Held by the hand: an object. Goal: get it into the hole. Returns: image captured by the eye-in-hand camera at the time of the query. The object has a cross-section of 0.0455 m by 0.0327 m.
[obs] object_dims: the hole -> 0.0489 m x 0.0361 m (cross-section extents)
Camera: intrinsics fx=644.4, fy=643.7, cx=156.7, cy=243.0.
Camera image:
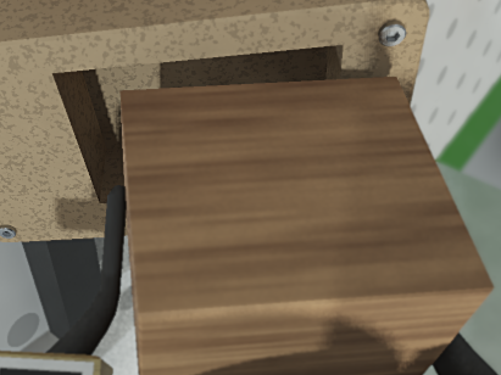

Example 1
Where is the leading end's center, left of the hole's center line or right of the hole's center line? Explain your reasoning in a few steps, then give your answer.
Leading end at [247, 152], hole at [203, 135]
Gap along the axis ≈ 4.8 mm
Pushed straight in, it lands at [246, 133]
Its miss has a component of 43.0 px right
Scale that way ≈ 5.33 px/mm
Offset = 43.0 / 5.33 = 8.1 mm
Final answer: right

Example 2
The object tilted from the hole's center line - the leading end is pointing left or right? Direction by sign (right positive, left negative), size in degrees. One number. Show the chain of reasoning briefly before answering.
Leading end at [247, 152]
30 mm back along its center line: [279, 290]
If it were straight, that would be at [253, 292]
The difference has a component of 26.1 px right
At about 6.47 px/mm, that's 26.1 / 6.47 = 4.0 mm
Its tail end leans asin(4.0 / 30) = 8° that way, so its leading end points left
Final answer: -8

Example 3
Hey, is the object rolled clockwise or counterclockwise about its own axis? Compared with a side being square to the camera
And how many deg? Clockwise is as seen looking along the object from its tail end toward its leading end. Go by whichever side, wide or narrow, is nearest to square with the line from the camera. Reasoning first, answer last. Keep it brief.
Across its leading end, its midline runs from [123, 159] to [368, 145]
Square to the camera, that would run from [129, 182] to [373, 120]
So it's rolled about 16° clockwise
Final answer: clockwise, 16 degrees

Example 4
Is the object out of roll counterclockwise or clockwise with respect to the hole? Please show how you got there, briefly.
Across its leading end, its midline runs from [123, 159] to [368, 145]
Matched to the hole, that would run from [125, 173] to [372, 130]
So it's rolled about 10° clockwise
Final answer: clockwise

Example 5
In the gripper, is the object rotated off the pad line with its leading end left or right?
left
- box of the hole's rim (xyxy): [51, 44, 343, 203]
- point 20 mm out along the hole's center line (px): [202, 219]
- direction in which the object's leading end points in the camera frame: [-0.09, -0.81, 0.58]
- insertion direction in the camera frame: [0.05, -0.82, 0.58]
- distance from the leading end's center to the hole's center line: 8.1 mm
